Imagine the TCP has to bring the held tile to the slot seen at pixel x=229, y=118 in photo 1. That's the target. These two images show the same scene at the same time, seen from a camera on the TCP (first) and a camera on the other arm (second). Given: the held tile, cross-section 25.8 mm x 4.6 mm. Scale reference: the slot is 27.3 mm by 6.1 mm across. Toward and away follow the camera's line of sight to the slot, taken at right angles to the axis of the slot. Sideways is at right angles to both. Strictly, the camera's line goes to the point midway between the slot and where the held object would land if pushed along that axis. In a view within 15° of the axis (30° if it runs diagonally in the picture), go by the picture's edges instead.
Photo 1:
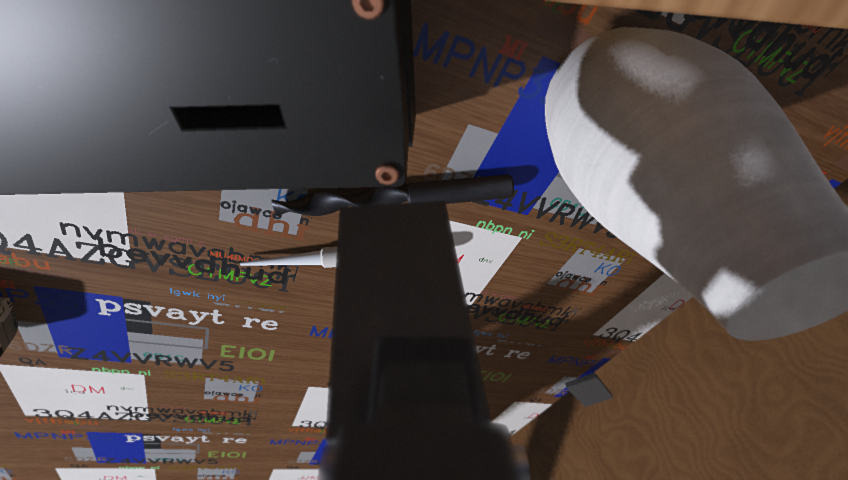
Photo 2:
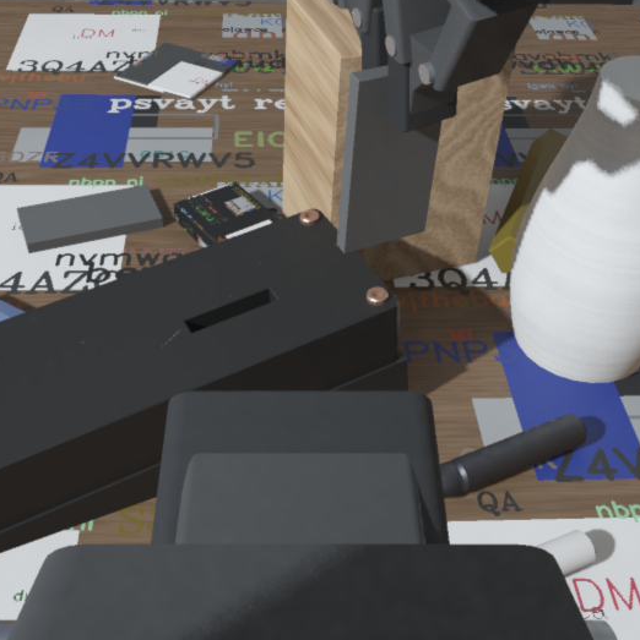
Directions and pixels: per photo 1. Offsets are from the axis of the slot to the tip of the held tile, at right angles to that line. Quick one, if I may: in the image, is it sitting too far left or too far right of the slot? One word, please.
right
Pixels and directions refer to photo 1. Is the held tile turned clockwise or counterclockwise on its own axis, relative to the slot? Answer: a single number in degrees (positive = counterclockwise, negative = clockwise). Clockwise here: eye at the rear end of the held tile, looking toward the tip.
-1.5
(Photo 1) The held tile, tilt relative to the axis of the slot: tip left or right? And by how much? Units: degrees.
Left, 6.1 degrees
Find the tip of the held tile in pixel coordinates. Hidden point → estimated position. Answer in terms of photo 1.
(393, 210)
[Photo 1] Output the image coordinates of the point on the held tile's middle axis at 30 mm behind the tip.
(400, 312)
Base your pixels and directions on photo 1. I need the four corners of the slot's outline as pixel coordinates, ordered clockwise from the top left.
(171, 108), (278, 105), (285, 127), (182, 129)
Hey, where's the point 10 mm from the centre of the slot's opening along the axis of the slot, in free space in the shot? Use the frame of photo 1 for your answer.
(215, 138)
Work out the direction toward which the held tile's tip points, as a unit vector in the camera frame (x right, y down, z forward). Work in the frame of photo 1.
[-0.10, -0.72, 0.68]
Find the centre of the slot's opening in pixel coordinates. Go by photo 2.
(231, 309)
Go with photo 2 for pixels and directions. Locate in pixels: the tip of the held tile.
(381, 238)
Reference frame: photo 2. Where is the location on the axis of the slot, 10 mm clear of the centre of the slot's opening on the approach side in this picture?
(227, 283)
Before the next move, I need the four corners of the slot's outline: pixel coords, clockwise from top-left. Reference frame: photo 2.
(184, 319), (268, 287), (277, 298), (192, 331)
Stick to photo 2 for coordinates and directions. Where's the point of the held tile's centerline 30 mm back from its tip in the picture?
(391, 148)
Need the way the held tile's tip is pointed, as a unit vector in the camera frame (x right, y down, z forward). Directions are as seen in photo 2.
[-0.04, 0.74, 0.67]
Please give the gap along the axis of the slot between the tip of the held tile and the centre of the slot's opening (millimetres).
19.7 mm
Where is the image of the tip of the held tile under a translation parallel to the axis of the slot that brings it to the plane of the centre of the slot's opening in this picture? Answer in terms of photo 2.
(381, 289)
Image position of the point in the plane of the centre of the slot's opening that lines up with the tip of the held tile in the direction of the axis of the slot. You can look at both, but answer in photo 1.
(397, 164)
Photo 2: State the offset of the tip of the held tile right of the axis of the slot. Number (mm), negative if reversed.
+44.9
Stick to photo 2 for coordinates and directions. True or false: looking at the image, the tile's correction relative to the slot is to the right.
False
